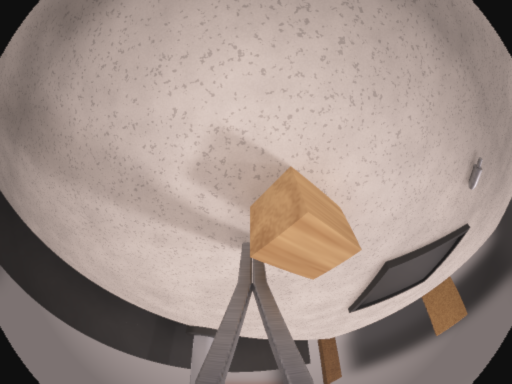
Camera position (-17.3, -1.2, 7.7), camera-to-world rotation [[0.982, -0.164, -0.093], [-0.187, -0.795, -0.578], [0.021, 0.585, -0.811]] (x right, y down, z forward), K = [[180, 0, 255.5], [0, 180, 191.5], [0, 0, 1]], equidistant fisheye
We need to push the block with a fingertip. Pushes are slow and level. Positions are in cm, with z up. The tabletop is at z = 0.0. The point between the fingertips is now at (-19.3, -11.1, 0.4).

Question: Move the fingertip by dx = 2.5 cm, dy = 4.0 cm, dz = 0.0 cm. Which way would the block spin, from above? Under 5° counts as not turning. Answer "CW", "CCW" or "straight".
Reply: CW

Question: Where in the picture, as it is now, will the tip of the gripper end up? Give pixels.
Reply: (284, 199)

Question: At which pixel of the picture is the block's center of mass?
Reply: (304, 228)

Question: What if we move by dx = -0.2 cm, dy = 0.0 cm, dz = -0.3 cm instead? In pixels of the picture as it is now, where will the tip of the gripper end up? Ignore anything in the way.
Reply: (248, 246)
